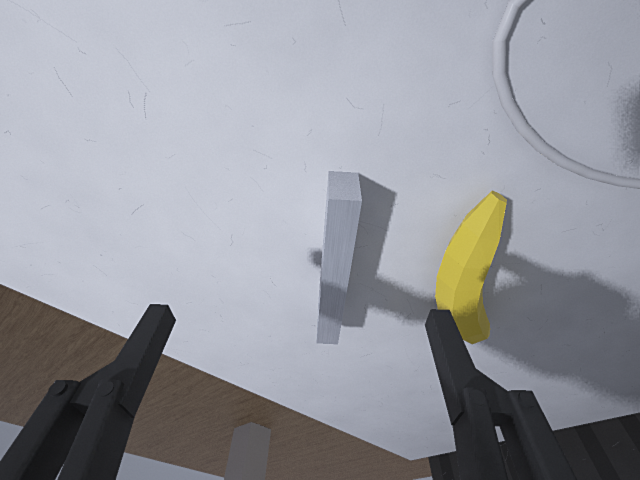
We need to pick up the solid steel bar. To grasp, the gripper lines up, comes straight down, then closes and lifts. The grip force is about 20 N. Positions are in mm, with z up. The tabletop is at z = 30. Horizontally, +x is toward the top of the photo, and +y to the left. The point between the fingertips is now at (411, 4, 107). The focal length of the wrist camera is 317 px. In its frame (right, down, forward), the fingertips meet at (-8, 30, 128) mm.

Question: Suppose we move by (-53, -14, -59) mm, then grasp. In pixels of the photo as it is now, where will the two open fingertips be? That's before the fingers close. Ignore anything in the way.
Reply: (252, 286) and (410, 289)

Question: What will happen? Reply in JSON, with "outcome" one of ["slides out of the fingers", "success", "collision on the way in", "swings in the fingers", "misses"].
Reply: {"outcome": "success"}

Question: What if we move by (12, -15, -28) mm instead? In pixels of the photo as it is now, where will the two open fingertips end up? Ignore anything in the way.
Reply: (220, 244) and (452, 248)

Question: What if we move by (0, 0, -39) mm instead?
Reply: (201, 248) and (409, 251)

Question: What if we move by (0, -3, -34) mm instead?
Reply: (205, 255) and (417, 258)

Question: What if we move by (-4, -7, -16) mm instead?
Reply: (203, 288) and (432, 292)

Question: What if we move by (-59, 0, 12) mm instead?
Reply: (199, 404) and (406, 408)

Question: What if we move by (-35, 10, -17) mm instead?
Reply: (186, 326) and (385, 330)

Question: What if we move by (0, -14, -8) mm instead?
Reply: (212, 298) and (457, 302)
